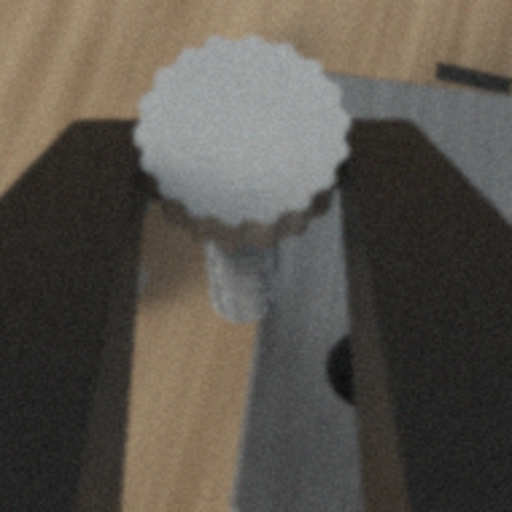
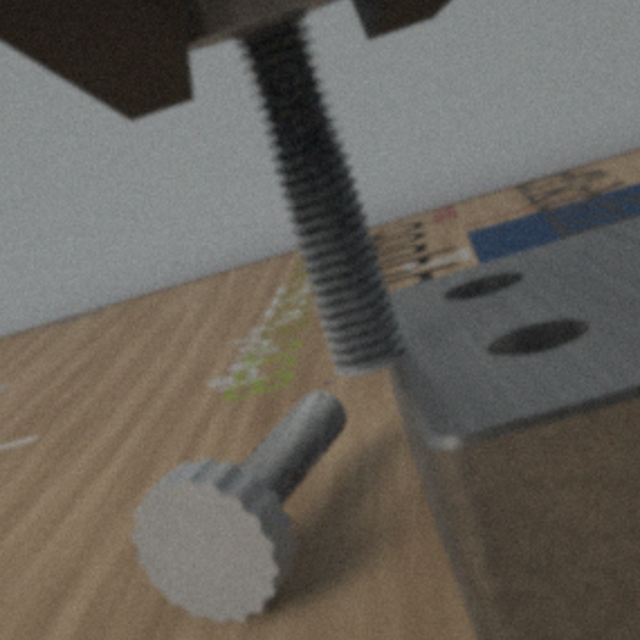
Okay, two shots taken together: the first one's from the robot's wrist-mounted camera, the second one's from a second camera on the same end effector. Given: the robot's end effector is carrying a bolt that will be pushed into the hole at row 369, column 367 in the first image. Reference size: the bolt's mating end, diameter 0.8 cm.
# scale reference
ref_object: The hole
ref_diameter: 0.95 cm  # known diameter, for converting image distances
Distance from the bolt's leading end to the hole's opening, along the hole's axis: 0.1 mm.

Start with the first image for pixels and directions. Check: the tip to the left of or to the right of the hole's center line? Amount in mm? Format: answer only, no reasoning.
Left, 15.8 mm
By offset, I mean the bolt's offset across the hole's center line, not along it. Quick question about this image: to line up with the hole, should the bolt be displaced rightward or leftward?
It should be displaced rightward.
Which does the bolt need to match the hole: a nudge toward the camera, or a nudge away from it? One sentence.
It needs a nudge toward the camera.
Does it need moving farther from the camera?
No.
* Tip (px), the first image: (242,293)
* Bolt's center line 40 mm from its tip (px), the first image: (242,136)
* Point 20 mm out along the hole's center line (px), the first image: (385,310)
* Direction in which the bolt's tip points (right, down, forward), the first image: [0.00, 0.45, 0.89]
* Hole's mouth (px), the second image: (537,337)
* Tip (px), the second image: (371,363)
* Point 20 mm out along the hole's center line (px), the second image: (484,134)
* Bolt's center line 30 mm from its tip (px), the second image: (286,82)
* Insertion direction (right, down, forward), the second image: [0.31, 0.93, 0.21]
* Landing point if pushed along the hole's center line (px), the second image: (371,364)
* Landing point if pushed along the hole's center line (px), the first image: (242,294)
